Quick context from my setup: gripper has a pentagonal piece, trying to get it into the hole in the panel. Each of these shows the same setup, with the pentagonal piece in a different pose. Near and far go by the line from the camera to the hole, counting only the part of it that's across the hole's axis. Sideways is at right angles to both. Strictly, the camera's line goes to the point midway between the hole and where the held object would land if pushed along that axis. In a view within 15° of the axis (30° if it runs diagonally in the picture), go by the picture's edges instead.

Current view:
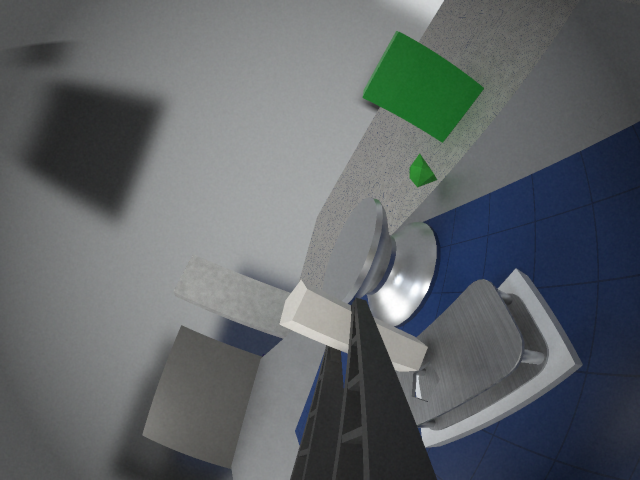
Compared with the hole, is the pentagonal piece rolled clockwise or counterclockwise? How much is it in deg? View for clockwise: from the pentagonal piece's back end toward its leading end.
Counterclockwise, 13°
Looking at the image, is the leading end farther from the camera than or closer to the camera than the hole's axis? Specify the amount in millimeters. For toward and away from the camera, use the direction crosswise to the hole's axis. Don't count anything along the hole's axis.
Farther, 9 mm
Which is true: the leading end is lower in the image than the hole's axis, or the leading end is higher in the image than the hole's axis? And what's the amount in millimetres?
Higher, 12 mm
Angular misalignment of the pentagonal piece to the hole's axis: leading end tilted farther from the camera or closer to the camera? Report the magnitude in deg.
Farther, 10°
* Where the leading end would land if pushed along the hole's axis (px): [418, 356]
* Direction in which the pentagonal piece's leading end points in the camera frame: [0.82, 0.50, 0.27]

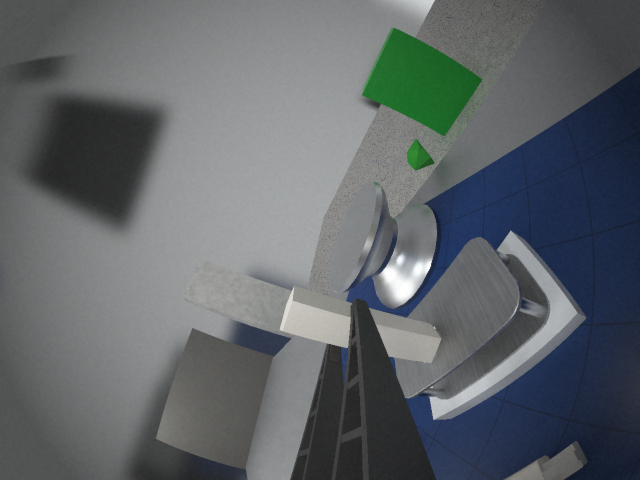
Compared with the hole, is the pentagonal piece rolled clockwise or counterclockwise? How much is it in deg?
0°
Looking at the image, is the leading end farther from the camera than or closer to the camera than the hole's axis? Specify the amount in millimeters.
0 mm
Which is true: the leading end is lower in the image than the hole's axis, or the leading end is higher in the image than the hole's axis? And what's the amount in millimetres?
0 mm
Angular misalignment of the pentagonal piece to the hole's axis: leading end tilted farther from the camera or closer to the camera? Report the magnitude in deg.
0°
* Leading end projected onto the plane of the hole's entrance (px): [428, 345]
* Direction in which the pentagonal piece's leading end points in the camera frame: [0.94, 0.33, 0.13]

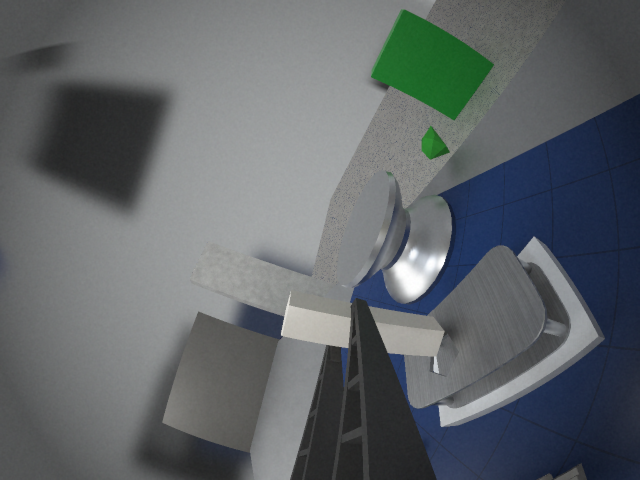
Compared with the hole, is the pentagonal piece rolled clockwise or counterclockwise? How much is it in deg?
Counterclockwise, 5°
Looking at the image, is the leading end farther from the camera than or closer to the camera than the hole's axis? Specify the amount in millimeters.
Farther, 6 mm
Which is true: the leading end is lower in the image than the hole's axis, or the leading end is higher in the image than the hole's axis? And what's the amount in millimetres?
Higher, 7 mm
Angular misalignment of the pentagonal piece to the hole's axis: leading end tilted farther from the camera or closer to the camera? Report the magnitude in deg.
Closer, 3°
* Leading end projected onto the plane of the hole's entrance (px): [437, 339]
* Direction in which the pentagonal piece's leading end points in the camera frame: [0.96, 0.24, 0.11]

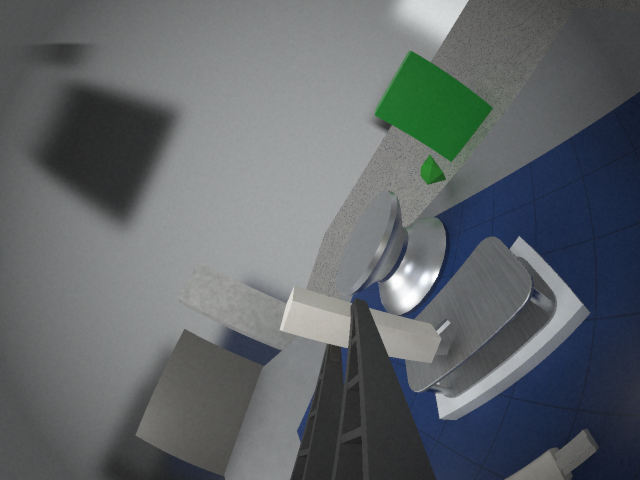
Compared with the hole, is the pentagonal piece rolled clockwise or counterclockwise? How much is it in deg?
Clockwise, 3°
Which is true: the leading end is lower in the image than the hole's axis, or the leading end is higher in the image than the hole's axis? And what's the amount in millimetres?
Lower, 5 mm
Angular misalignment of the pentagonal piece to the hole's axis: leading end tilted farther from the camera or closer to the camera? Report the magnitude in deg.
0°
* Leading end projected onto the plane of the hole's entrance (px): [437, 348]
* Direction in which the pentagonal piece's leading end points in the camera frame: [0.94, 0.33, 0.13]

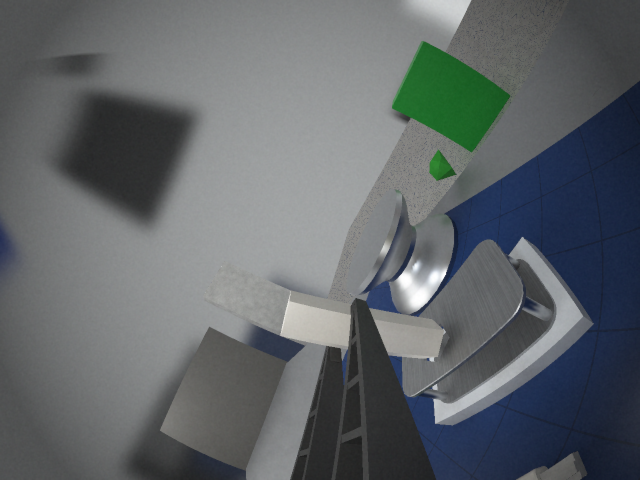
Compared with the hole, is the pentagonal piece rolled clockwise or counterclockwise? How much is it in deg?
Counterclockwise, 8°
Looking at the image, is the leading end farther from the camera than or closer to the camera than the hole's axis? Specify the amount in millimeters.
Closer, 2 mm
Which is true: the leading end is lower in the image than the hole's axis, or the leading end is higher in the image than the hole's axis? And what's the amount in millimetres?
Higher, 1 mm
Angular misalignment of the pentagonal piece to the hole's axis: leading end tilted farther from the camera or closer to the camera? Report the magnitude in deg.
Farther, 2°
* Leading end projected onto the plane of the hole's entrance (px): [438, 342]
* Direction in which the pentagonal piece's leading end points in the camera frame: [0.96, 0.25, 0.09]

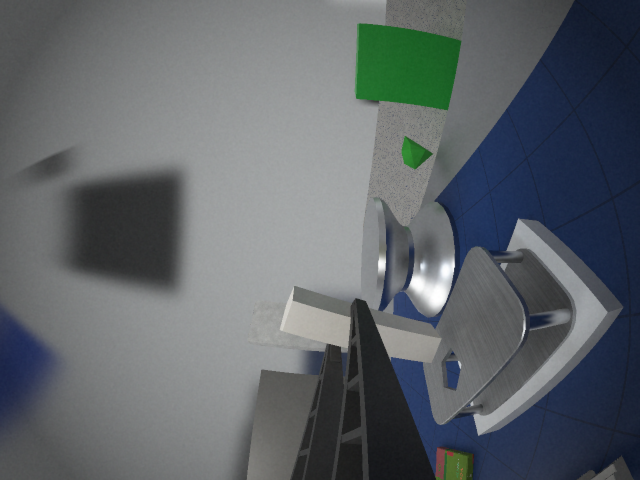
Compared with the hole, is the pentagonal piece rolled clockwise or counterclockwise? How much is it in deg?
Clockwise, 2°
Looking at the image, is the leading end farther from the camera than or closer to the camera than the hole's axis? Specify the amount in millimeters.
Farther, 9 mm
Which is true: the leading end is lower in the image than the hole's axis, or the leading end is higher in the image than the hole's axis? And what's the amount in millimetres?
Higher, 13 mm
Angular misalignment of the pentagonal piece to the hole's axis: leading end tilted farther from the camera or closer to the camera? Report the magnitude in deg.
Farther, 17°
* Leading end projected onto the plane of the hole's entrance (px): [441, 343]
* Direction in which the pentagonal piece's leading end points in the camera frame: [0.94, 0.33, 0.13]

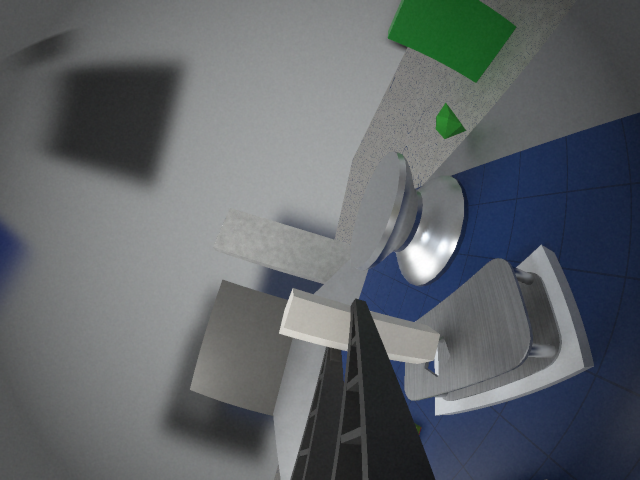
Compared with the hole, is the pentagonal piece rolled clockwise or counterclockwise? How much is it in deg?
Counterclockwise, 28°
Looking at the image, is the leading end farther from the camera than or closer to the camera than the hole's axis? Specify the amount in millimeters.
Farther, 1 mm
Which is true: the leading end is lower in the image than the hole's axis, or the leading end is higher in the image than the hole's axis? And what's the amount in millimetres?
Higher, 5 mm
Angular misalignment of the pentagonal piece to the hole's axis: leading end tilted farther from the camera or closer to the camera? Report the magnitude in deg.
Farther, 3°
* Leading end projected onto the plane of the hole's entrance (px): [436, 346]
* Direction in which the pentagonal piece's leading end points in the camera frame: [0.94, 0.33, 0.13]
